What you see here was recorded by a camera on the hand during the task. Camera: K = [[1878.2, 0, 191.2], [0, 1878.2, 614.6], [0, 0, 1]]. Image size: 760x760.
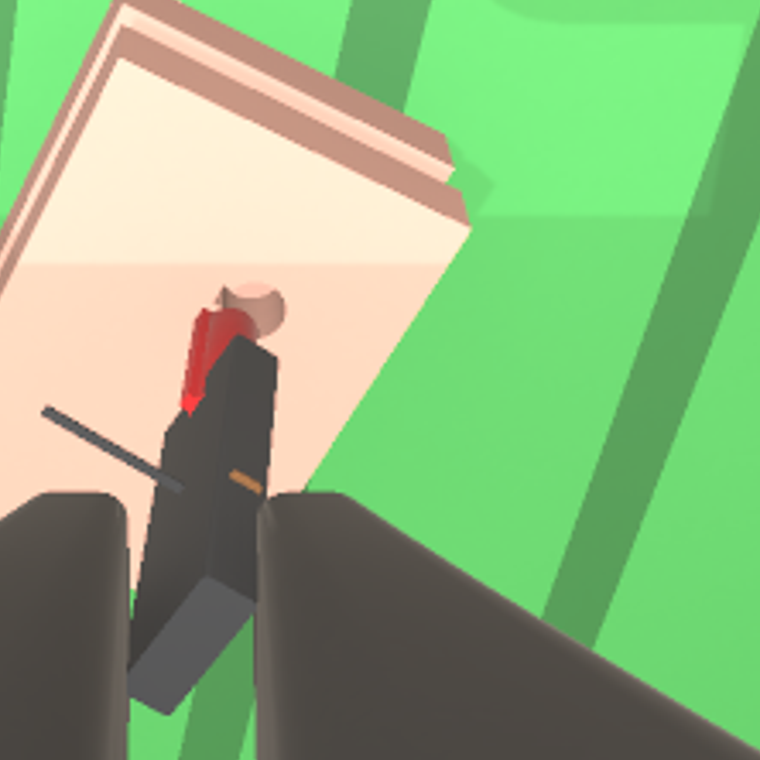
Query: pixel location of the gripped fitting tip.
(230, 329)

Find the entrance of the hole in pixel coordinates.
(254, 311)

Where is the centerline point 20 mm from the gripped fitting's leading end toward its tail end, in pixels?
(210, 475)

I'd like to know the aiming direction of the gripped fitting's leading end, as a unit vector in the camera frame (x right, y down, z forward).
[0.08, -0.58, 0.81]

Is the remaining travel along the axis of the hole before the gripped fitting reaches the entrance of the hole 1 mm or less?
Yes

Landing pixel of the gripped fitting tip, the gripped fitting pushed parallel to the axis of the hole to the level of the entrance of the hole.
(230, 324)

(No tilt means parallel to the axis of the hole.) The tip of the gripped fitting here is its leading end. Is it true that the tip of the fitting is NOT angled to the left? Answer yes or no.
yes

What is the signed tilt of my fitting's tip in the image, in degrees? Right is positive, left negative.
5°

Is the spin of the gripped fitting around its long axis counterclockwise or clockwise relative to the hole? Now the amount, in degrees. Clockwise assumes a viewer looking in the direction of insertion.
5 deg clockwise

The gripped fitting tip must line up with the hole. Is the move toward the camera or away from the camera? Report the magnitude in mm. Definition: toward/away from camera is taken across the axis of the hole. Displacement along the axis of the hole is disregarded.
1.0 mm toward

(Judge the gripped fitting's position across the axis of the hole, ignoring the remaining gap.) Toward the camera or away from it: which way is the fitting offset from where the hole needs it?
Away

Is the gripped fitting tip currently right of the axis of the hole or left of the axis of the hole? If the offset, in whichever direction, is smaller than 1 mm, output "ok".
Left

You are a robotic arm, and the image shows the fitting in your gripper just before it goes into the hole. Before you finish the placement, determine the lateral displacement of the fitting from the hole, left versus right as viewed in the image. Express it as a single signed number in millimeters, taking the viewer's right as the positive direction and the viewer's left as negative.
-1.8 mm

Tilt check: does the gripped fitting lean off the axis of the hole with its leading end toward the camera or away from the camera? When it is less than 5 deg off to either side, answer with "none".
none

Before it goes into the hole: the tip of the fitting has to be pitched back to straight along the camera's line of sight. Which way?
Toward the lens

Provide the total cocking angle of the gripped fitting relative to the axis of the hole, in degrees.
5
